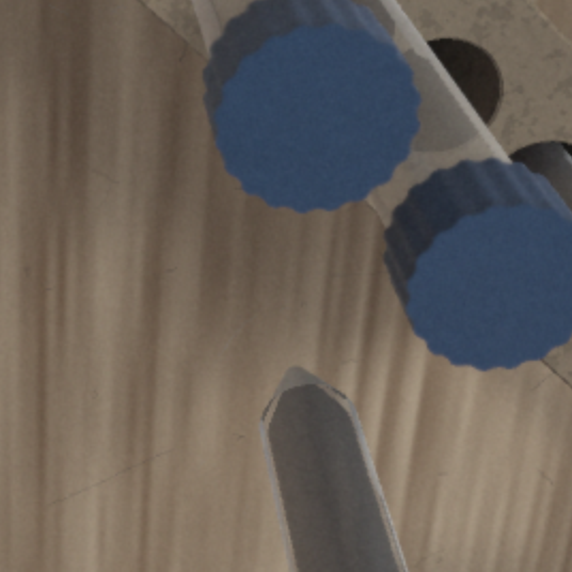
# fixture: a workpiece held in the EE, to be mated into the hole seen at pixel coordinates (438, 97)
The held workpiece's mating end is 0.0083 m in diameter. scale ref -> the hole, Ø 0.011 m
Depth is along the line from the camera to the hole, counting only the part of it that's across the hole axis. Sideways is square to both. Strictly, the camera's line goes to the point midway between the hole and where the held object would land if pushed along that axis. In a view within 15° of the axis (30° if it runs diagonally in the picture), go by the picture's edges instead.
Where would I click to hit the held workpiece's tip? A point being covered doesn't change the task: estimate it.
x=295, y=375

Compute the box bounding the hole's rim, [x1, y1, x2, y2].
[376, 39, 500, 153]

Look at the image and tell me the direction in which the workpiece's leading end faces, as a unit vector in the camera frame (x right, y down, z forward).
[0.02, -0.46, 0.89]

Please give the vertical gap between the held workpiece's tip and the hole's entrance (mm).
10.9

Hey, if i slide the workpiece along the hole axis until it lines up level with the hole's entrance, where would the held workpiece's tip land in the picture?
x=276, y=311

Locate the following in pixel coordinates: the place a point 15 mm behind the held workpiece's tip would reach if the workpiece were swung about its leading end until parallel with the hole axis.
x=327, y=480

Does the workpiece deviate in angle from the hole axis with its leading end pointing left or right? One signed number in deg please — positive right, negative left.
1

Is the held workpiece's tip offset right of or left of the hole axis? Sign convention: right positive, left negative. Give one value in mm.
-21.4

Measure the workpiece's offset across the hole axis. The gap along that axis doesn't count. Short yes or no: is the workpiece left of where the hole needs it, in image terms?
Yes

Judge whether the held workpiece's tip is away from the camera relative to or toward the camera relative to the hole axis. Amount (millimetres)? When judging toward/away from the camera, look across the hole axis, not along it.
14.2 mm away
